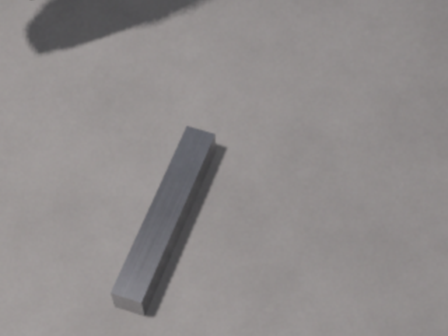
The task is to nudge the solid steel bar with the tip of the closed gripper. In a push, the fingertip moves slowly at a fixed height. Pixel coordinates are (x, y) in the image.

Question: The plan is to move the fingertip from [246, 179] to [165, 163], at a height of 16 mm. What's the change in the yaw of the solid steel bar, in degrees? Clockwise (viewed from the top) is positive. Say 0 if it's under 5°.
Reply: -25
